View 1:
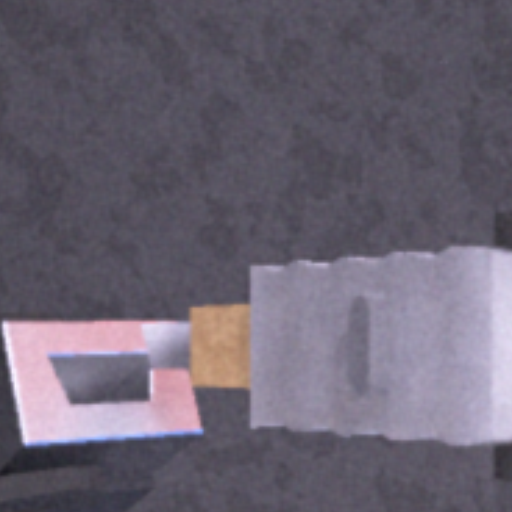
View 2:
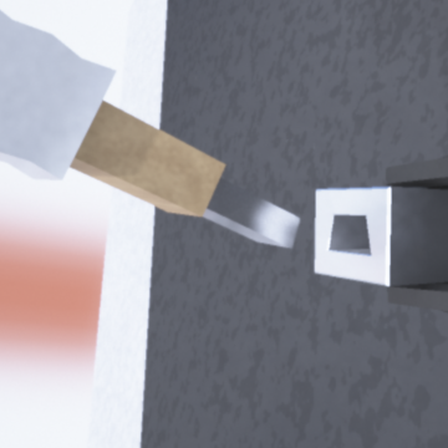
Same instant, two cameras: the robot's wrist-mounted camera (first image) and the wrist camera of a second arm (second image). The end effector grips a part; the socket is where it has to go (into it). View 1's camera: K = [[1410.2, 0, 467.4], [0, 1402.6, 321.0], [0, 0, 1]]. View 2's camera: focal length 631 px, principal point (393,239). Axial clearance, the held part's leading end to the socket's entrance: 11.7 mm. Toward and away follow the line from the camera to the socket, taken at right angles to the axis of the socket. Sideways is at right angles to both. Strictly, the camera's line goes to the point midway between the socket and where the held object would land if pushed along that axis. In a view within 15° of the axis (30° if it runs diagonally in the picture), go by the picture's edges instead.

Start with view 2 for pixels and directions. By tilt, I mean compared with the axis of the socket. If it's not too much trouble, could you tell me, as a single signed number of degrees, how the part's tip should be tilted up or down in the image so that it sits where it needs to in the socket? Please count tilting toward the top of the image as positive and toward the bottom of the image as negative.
+23°
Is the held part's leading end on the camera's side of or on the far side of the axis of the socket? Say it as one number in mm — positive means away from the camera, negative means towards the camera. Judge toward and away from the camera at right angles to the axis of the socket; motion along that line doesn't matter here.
+7.6
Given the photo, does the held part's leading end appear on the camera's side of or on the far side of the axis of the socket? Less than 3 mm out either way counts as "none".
Far side
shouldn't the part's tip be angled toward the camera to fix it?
yes
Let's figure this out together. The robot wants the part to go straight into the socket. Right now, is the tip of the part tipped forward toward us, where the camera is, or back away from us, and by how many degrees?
Back away from us, 3 degrees.
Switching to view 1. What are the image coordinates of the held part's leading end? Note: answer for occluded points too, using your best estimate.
(186,346)
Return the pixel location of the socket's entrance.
(106,377)
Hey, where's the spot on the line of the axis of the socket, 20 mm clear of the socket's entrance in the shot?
(161,322)
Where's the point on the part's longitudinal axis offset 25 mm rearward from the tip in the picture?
(270,346)
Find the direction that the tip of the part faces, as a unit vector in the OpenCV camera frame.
[-0.61, 0.01, 0.79]
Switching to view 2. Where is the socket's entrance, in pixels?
(348,233)
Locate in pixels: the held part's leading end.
(281,231)
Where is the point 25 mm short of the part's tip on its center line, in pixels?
(172,178)
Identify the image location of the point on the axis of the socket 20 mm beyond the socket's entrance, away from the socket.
(261,234)
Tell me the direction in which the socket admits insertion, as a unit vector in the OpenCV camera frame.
[0.80, -0.01, 0.61]
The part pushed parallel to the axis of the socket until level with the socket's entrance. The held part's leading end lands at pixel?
(329,231)
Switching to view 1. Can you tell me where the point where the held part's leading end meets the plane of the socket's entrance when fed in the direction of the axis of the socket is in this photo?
(153,376)
